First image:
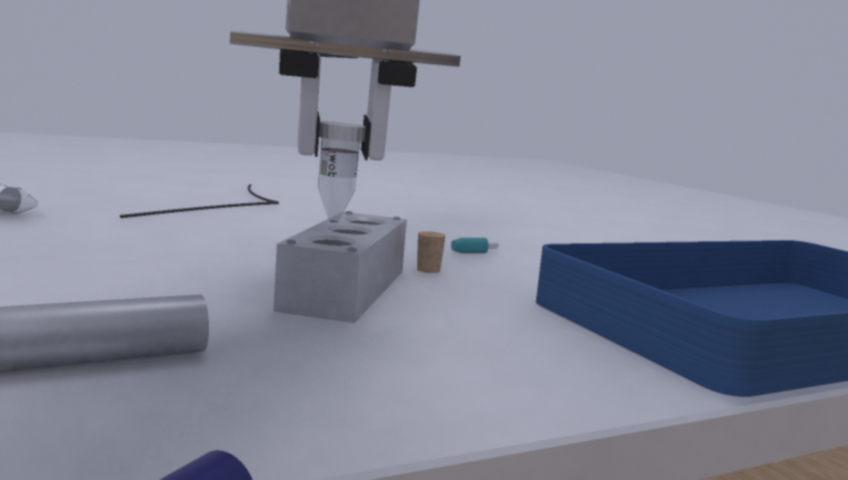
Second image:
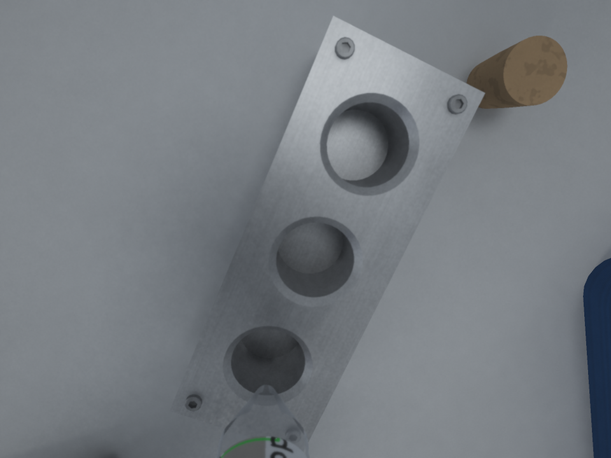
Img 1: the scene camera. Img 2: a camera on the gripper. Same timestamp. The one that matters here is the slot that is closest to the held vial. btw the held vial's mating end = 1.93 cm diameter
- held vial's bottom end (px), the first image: (333, 221)
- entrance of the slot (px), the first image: (332, 240)
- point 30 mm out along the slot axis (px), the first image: (336, 183)
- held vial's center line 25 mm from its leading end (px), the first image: (337, 173)
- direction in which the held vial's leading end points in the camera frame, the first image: [-0.11, 0.97, 0.22]
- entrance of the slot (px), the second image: (268, 366)
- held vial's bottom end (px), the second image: (265, 392)
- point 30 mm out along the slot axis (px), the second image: (262, 450)
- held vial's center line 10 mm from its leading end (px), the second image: (264, 421)
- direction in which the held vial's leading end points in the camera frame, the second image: [-0.07, -0.25, 0.96]
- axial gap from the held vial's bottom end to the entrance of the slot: 10.1 mm
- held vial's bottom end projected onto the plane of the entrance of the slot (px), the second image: (267, 370)
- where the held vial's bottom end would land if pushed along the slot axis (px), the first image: (332, 240)

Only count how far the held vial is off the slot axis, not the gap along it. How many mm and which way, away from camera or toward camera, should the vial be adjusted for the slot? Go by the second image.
1.0 mm toward the camera.

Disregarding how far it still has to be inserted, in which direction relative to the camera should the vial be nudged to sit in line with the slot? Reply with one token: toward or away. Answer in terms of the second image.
toward
